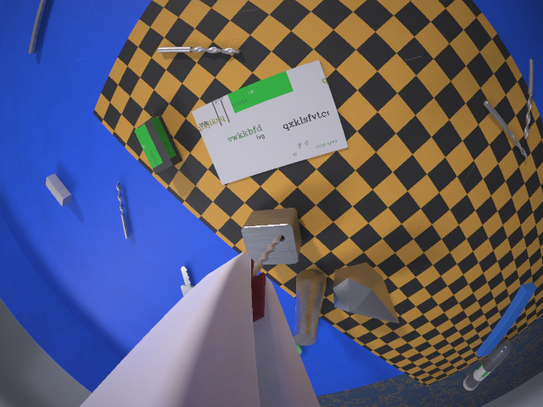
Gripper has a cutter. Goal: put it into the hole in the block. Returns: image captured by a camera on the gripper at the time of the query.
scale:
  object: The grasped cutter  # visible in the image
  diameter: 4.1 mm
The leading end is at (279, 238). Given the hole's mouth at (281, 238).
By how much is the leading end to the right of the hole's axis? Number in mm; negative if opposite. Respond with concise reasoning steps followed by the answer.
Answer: Leading end at (279, 238), hole at (281, 238)
Gap along the axis ≈ 5.3 mm
Pushed straight in, it lands at (280, 233)
Its miss has a component of 2.0 px to the left
Scale that way ≈ 1.66 px/mm
Offset = 2.0 / 1.66 = 1.2 mm
Answer: -1.2
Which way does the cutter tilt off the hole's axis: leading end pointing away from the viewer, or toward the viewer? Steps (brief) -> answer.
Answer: Leading end at (279, 238)
30 mm back along its center line: (261, 261)
If it were straight, that would be at (268, 271)
The difference has a component of 6.3 px toward the viewer
At about 1.56 px/mm, that's 6.3 / 1.56 = 4.0 mm
Its rear end leans asin(4.0 / 30) = 8° that way, so its leading end points away from the viewer
Answer: Away
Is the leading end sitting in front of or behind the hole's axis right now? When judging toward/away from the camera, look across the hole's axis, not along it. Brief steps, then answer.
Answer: Leading end at (279, 238), hole at (281, 238)
Gap along the axis ≈ 5.3 mm
Pushed straight in, it lands at (280, 233)
Its miss has a component of 4.9 px toward the viewer
Scale that way ≈ 1.38 px/mm
Offset = 4.9 / 1.38 = 3.6 mm
Answer: In front
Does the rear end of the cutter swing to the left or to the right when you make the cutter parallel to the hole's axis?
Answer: Right
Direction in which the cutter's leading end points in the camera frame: [0.31, -0.25, 0.92]
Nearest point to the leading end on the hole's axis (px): (279, 243)
